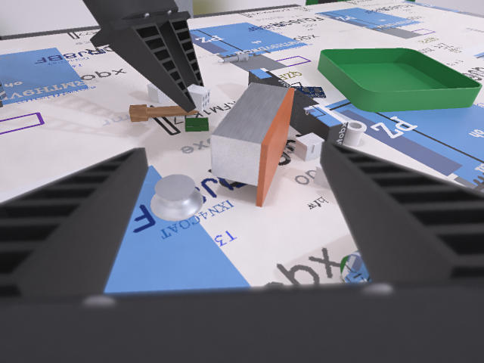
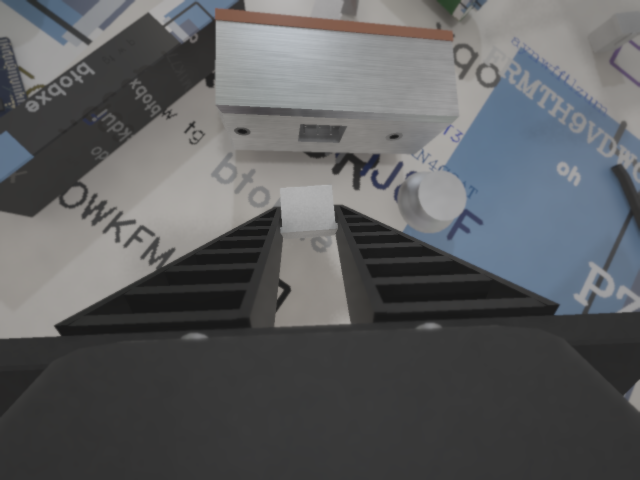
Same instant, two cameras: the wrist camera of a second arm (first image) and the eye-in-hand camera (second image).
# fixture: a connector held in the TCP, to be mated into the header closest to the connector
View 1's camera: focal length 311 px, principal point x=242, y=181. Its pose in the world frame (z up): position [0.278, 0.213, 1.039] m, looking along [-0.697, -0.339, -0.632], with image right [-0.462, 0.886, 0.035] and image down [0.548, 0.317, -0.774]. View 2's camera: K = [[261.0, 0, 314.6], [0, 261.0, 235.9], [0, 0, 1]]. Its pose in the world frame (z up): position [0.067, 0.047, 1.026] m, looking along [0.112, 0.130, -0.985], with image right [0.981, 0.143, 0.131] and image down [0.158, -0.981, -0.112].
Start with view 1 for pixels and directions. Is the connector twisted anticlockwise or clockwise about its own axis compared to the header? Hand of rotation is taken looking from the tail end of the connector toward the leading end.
Anticlockwise

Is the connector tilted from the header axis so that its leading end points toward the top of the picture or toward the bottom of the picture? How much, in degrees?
Down, 2°

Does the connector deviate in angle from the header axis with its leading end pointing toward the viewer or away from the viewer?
Away

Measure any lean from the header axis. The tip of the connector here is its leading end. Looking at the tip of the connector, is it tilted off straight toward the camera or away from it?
Away

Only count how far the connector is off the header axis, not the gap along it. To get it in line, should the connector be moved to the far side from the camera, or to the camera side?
To the camera side, 4 mm.

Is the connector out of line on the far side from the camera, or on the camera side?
On the far side from the camera, 4 mm.
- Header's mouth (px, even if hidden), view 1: x=234, y=117
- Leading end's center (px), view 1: x=206, y=99
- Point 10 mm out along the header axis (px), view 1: x=223, y=115
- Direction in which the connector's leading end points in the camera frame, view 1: [0.96, 0.23, -0.14]
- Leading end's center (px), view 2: x=306, y=192
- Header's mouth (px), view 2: x=321, y=134
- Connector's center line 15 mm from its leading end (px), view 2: x=309, y=230
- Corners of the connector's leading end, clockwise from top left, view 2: x=279, y=187, x=331, y=184, x=329, y=196, x=284, y=199
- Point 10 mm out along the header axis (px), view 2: x=322, y=156
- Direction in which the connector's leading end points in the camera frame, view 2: [-0.08, -0.98, 0.16]
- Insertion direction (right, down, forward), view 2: [-0.03, -0.99, 0.11]
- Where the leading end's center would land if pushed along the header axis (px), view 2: x=304, y=124
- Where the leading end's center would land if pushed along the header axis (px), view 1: x=238, y=105
